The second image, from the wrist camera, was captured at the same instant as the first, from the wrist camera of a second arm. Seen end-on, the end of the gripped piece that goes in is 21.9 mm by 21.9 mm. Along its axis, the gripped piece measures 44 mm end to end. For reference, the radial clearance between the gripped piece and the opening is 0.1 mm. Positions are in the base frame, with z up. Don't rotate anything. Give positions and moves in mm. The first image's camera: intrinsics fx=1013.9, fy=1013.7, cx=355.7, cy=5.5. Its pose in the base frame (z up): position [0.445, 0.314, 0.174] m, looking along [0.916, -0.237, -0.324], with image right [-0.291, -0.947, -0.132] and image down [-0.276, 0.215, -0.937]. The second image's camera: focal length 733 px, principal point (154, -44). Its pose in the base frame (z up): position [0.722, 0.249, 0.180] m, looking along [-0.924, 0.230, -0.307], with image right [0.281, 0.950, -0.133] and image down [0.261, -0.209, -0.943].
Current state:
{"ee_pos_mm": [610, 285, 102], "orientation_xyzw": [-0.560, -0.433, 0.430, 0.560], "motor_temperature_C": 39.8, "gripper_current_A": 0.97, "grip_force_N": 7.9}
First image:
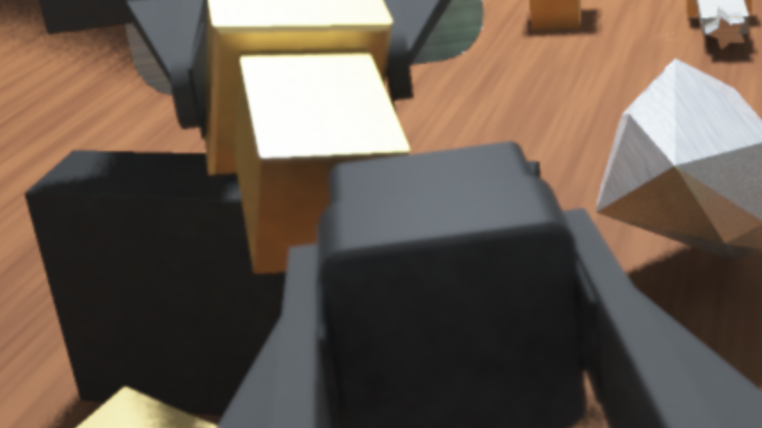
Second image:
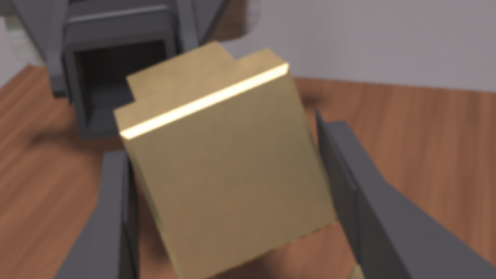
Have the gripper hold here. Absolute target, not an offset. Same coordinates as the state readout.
[610, 285, 102]
